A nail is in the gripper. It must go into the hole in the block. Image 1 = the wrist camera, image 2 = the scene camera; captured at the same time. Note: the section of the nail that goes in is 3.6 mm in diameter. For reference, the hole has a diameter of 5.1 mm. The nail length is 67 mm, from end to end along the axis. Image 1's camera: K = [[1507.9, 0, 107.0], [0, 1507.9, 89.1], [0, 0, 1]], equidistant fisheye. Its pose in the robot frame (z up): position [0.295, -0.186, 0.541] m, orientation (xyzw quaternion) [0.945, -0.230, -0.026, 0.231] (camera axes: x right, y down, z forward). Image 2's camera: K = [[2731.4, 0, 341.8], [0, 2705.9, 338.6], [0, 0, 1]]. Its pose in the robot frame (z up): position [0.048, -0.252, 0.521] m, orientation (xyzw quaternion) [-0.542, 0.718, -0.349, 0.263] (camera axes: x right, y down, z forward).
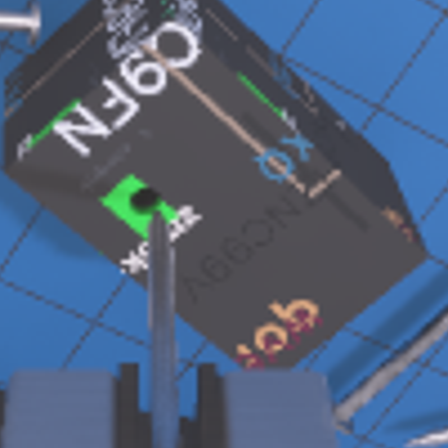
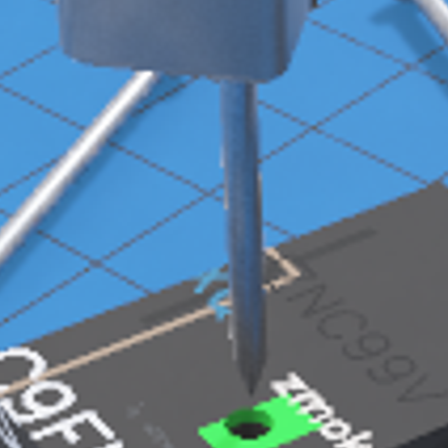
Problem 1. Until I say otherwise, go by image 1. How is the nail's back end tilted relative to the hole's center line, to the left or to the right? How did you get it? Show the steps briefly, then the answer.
Tip at [157, 209]
50 mm back along its center line: [165, 414]
If it were straight, that would be at [191, 413]
The difference has a component of 26.1 px to the left
At about 7.92 px/mm, that's 26.1 / 7.92 = 3.3 mm
Its back end leans asin(3.3 / 50) = 4° that way, so its tip points to the right
Final answer: Left
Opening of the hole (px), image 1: [145, 201]
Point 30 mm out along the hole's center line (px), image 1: [161, 312]
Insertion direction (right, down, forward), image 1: [-0.06, -0.45, 0.89]
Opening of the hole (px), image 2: [249, 423]
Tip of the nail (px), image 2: [251, 394]
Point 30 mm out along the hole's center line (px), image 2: [242, 185]
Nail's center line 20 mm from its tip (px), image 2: [245, 245]
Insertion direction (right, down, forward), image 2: [0.00, 0.79, 0.62]
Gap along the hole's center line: 2.5 mm
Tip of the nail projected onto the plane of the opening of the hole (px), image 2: [252, 412]
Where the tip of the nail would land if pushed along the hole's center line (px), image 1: [156, 201]
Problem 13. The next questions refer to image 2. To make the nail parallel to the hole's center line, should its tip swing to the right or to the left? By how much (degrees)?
1° left
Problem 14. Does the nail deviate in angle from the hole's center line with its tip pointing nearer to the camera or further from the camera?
Further
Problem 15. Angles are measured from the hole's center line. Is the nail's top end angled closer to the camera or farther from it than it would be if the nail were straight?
It's angled closer to the camera.
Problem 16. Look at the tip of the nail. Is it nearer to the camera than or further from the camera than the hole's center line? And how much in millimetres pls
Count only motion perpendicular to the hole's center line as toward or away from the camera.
1.7 mm further
